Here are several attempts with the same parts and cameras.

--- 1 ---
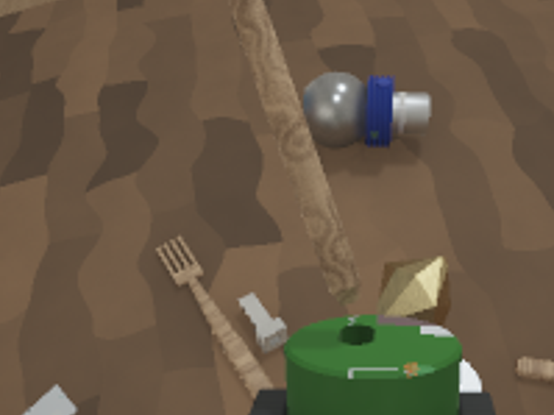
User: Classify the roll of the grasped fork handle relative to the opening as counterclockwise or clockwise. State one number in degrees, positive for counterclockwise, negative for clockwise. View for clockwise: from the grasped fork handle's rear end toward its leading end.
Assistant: +9
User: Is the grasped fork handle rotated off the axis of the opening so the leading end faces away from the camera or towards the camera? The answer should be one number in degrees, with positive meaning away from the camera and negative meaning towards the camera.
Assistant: -1
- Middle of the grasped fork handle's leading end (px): (349, 299)

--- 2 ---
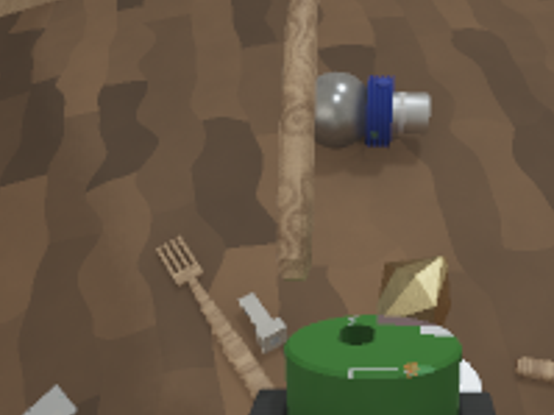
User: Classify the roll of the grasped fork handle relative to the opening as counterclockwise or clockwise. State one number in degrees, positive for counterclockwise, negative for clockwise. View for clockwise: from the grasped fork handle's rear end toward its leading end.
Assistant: -2
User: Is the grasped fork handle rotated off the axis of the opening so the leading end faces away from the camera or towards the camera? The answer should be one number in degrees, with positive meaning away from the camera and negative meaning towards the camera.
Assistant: -20
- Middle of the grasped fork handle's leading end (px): (294, 280)

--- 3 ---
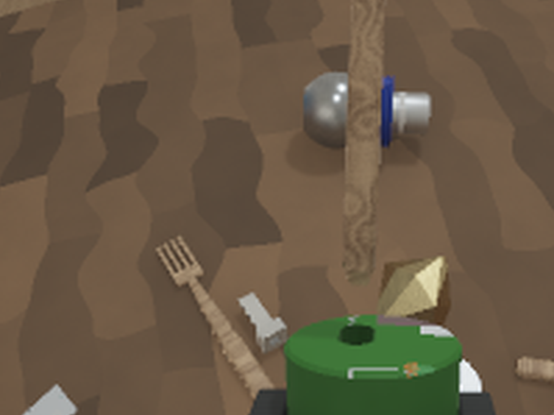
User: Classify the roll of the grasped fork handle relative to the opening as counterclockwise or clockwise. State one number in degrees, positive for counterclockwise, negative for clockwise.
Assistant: 0
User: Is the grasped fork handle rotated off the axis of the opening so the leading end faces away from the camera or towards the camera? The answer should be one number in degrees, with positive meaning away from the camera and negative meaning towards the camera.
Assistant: -1
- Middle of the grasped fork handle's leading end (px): (359, 281)

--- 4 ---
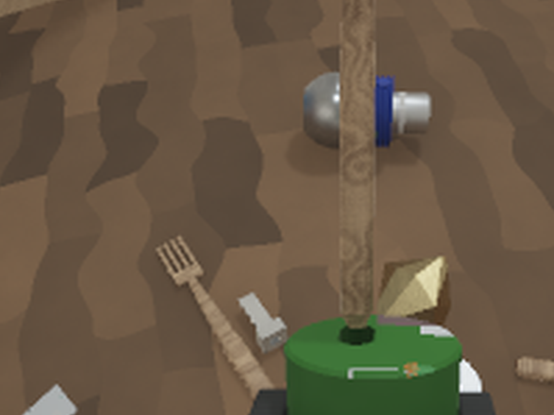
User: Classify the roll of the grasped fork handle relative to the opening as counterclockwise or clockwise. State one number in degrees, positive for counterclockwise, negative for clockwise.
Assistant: 0
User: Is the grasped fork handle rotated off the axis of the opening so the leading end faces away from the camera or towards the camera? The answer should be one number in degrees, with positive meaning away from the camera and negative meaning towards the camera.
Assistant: 0
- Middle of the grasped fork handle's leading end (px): (357, 323)

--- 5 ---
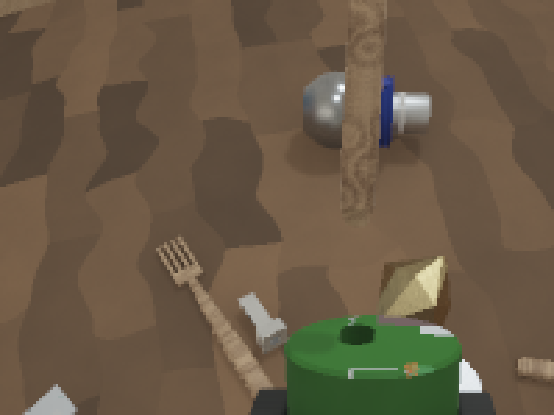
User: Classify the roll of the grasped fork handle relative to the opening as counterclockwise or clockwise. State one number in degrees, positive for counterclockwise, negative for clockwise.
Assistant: -1
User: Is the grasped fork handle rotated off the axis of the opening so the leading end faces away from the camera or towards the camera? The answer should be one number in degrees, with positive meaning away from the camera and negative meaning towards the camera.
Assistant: -1
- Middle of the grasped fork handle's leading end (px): (356, 223)

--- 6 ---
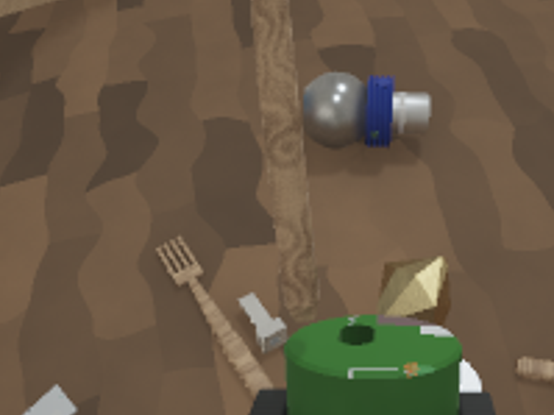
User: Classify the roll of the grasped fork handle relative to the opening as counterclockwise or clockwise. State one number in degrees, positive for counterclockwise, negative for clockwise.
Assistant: +5
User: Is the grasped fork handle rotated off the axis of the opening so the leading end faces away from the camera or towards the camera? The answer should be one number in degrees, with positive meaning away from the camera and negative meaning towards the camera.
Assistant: +1
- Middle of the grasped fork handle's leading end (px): (305, 315)

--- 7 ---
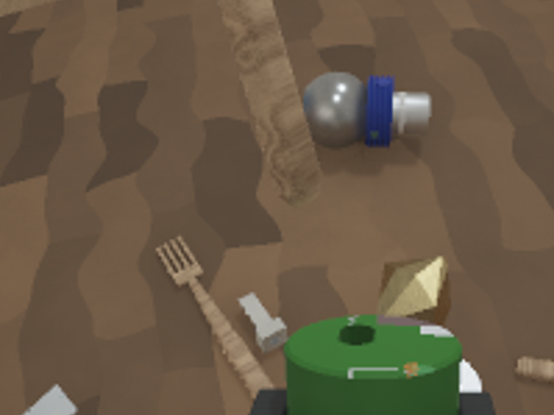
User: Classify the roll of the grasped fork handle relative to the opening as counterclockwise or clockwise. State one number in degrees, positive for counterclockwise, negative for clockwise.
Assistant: -27
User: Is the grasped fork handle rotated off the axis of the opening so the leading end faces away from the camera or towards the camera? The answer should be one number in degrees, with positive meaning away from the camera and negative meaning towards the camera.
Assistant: +10
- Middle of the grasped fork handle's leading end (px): (305, 200)

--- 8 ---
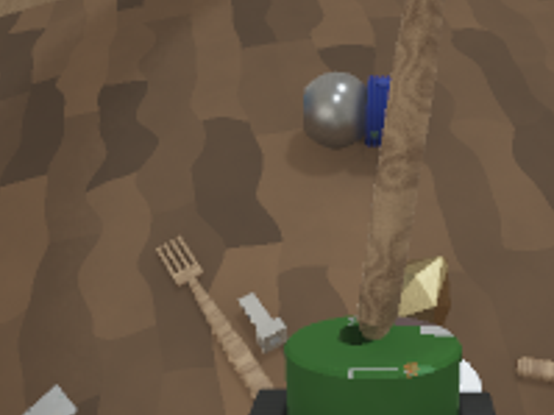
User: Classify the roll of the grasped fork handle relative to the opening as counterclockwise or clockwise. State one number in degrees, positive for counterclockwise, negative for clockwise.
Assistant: -19
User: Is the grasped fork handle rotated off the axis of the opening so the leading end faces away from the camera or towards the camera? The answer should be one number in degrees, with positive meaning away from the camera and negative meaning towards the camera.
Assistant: -1
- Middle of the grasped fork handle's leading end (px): (375, 334)
